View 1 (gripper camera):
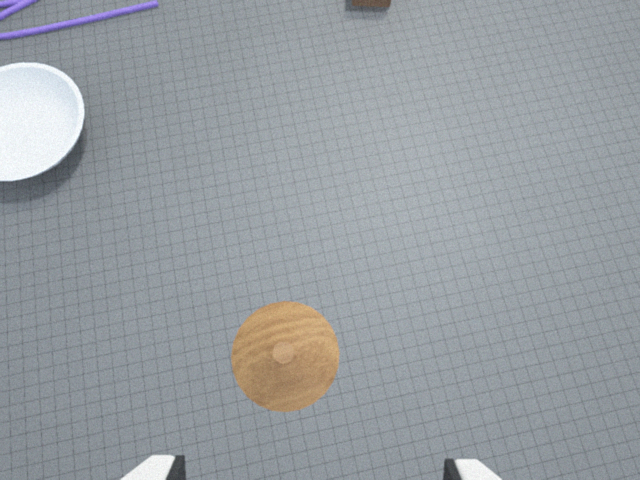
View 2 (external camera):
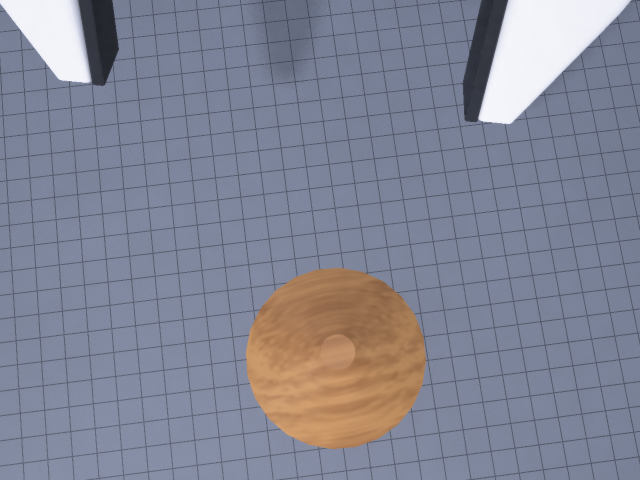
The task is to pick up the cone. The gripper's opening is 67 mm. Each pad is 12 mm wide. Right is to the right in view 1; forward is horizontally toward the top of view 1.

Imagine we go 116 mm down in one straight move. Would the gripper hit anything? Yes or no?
No
